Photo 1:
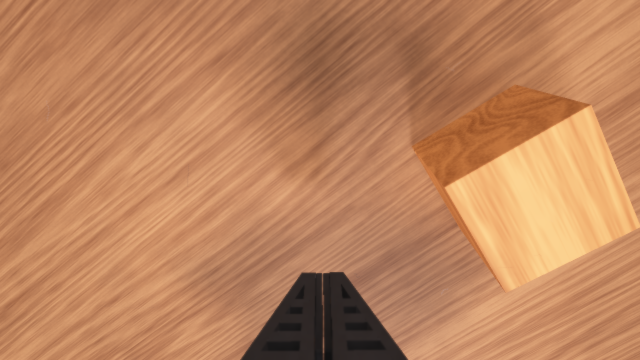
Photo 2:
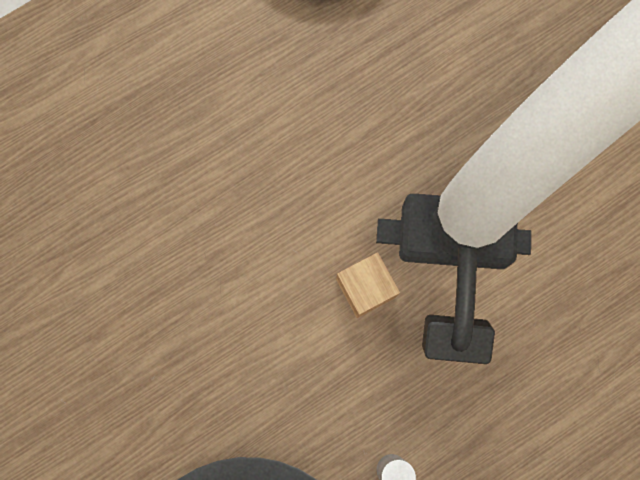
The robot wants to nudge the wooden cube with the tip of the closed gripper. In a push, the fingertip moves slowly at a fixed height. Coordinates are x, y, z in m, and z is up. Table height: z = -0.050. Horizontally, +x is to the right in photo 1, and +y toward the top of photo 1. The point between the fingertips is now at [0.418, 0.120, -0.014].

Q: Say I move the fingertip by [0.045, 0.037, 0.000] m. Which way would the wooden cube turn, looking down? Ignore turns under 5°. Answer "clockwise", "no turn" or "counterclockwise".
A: clockwise

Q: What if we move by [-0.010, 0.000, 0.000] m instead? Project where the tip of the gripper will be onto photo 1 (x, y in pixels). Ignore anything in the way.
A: [291, 291]

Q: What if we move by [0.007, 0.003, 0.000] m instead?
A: [344, 283]

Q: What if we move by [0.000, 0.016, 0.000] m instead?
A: [323, 247]

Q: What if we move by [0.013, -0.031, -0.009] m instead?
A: [357, 346]
